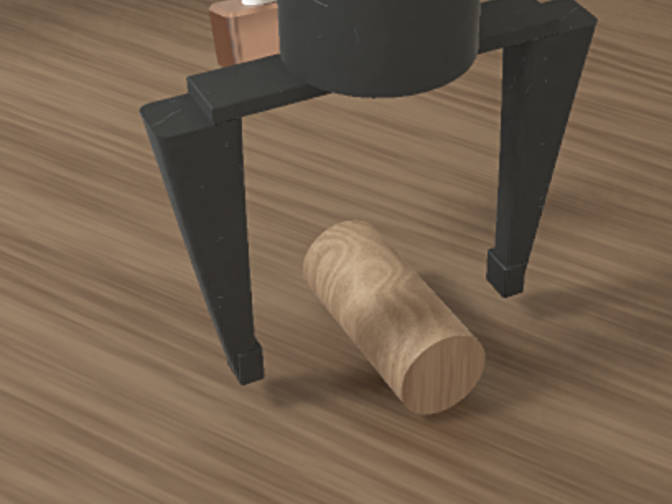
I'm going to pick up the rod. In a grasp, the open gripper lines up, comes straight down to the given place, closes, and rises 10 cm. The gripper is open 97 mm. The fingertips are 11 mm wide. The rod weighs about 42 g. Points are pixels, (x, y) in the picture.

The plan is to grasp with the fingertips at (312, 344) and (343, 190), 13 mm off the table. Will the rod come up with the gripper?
No
